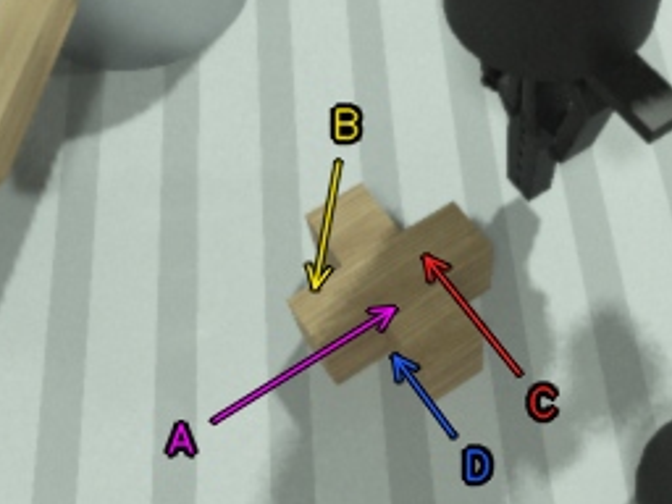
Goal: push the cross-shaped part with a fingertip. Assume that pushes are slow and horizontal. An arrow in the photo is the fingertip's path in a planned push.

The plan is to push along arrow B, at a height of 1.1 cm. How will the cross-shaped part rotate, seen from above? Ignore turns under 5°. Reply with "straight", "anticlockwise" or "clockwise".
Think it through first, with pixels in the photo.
The push goes from (338, 161) to (315, 287).
In the photo, it goes mostly down.
The center of mass is at (394, 293). Projected to the push's height, it's at (396, 300).
The push's line passes left of the center of mass.
Pushing down, left of the center of mass, turns it counterclockwise.
Answer: anticlockwise
